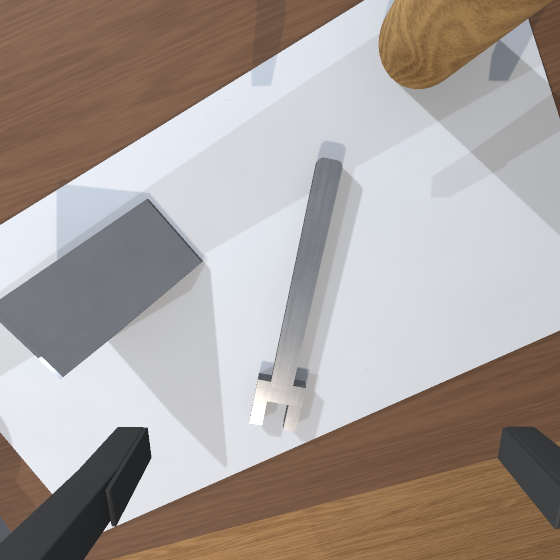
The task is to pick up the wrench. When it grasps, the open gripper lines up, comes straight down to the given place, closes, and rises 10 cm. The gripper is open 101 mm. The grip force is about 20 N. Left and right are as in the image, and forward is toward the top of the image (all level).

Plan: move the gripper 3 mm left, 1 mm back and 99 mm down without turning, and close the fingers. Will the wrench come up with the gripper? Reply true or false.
false

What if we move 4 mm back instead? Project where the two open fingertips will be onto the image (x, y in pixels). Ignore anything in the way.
[151, 453] and [497, 453]

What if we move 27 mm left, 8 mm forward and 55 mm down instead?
[136, 339] and [363, 338]

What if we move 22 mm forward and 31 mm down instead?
[178, 330] and [455, 328]

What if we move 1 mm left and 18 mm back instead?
[150, 491] and [485, 492]

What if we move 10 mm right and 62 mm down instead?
[223, 349] and [439, 347]

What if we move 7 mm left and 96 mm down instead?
[205, 322] and [382, 321]
